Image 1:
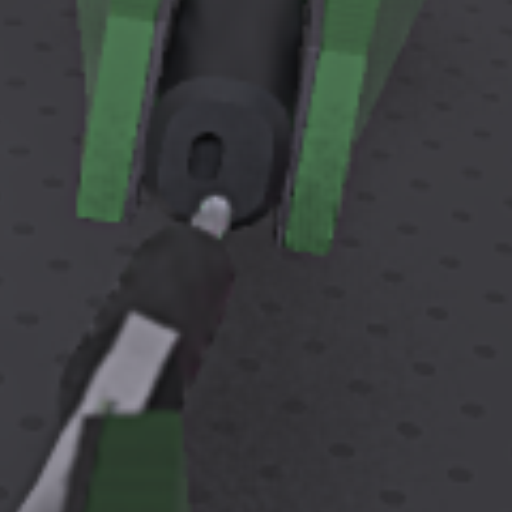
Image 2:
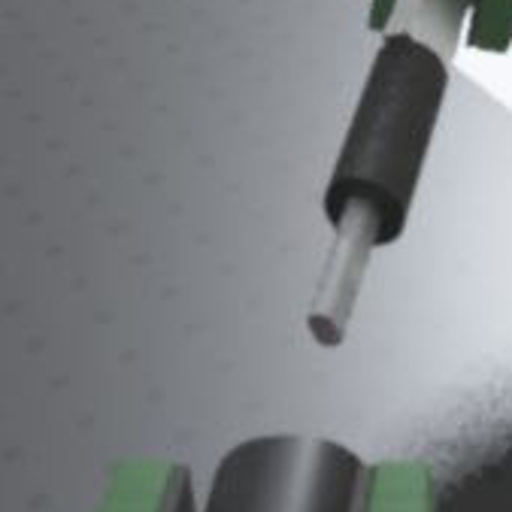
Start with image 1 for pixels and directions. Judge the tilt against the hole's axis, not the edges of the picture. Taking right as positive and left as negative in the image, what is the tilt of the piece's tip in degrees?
6.3°
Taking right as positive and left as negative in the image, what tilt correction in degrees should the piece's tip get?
-6.3°
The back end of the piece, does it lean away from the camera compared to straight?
No
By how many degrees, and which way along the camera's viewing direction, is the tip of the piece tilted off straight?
7.8° away from the camera
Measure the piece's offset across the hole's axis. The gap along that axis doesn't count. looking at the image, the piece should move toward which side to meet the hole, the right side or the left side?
the left side
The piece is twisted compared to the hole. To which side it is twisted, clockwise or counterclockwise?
Clockwise
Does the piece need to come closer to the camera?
No.
